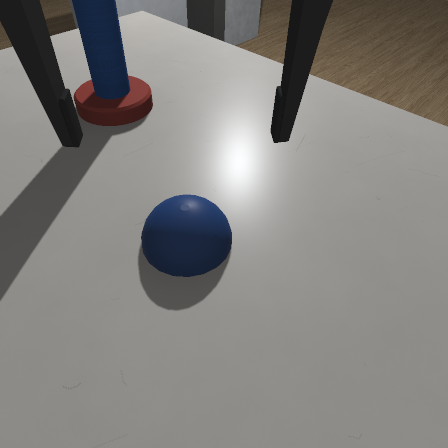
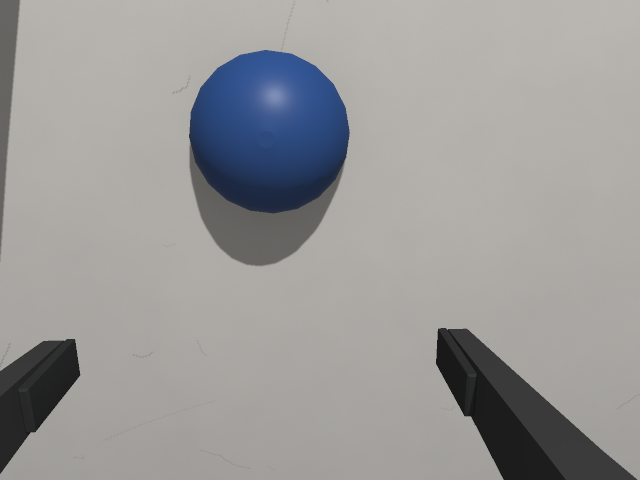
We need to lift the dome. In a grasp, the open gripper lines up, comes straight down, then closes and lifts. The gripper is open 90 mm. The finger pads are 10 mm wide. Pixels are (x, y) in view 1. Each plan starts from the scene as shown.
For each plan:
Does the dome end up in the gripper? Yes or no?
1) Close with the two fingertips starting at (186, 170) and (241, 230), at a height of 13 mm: No
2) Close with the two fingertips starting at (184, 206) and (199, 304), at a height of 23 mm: No
